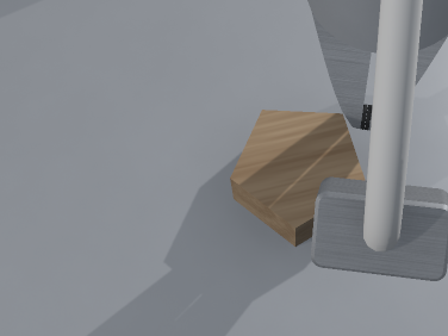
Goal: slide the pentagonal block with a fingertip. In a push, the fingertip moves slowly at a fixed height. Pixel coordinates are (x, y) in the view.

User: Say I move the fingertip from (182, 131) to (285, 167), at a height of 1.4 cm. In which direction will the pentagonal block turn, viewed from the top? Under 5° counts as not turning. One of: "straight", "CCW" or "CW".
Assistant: straight
